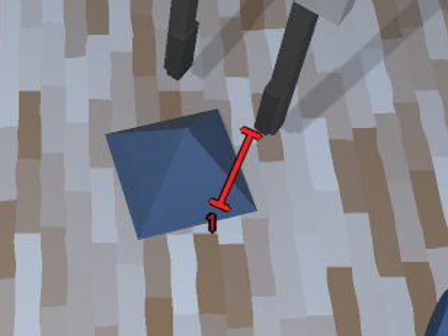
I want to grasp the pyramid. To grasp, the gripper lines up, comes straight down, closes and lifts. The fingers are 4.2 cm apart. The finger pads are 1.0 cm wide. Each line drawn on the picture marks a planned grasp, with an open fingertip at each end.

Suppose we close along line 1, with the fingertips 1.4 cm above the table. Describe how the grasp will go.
It slips out of the fingers as they lift.
